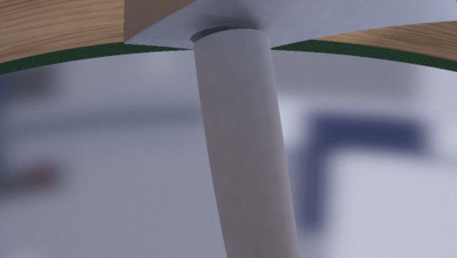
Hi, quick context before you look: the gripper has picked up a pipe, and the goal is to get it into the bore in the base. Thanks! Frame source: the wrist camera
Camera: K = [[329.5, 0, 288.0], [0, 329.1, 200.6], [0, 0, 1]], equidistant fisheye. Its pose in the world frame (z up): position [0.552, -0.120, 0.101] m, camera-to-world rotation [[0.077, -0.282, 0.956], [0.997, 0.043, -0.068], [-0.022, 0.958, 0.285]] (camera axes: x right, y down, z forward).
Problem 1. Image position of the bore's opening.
(226, 36)

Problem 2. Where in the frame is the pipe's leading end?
(231, 42)

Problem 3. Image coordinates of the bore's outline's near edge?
(225, 26)

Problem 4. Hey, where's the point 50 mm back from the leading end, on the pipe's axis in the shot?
(261, 244)

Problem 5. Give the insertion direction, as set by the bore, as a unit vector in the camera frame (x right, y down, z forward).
[-0.05, -0.97, -0.23]

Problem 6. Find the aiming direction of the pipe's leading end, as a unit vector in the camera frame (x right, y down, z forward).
[-0.14, -0.97, -0.20]

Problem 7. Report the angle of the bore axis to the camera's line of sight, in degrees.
74.2°

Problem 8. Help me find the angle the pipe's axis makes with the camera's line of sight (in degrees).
72.6°

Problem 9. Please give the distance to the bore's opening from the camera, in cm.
8.6 cm

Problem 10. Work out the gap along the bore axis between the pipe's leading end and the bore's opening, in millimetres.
2.5 mm

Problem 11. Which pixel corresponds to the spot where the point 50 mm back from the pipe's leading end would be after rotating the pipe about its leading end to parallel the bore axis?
(245, 243)

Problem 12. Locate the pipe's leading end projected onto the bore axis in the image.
(226, 46)

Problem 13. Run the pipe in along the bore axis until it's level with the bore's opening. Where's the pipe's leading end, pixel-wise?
(230, 32)

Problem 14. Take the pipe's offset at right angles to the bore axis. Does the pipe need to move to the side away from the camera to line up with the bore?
Yes

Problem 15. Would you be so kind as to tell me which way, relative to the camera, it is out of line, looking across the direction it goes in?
Toward the camera

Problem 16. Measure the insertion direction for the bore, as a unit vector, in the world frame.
[0.05, -0.08, -1.00]

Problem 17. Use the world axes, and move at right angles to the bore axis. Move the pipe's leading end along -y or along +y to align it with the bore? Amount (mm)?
-y, 2.0 mm

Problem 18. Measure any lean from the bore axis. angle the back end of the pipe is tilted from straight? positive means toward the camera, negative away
+2.6°

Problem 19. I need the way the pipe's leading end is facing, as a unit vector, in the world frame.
[0.07, -0.17, -0.98]

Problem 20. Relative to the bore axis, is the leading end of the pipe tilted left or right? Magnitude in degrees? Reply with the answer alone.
left, 4.5°

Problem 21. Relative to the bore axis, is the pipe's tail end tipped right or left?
right

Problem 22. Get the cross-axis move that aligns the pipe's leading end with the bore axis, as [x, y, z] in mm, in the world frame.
[3.6, -2.0, 0.3]

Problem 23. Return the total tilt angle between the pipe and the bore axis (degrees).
5.2°
